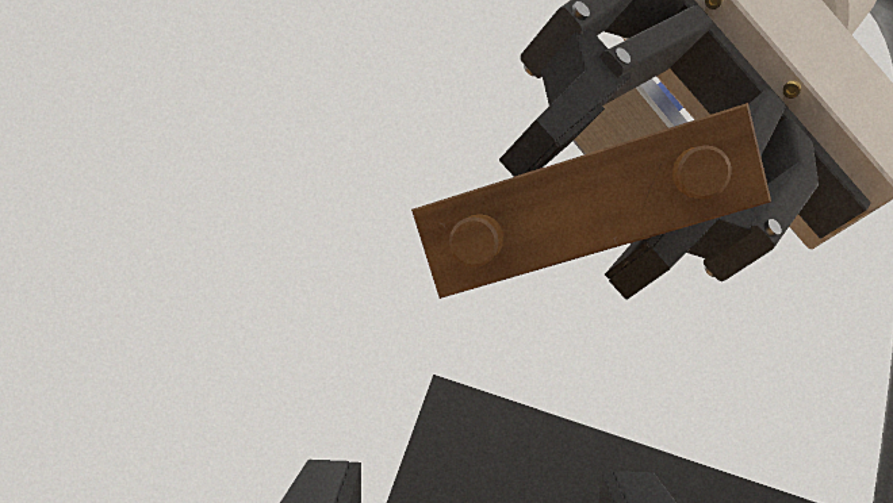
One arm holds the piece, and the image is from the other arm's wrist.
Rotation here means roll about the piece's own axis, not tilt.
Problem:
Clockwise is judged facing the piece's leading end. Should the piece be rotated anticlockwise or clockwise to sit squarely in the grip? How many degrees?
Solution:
26° anticlockwise

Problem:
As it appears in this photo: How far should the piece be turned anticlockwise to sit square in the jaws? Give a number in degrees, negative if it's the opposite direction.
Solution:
26

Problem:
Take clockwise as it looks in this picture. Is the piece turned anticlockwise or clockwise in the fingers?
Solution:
clockwise

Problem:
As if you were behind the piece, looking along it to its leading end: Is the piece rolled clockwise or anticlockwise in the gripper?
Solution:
anticlockwise
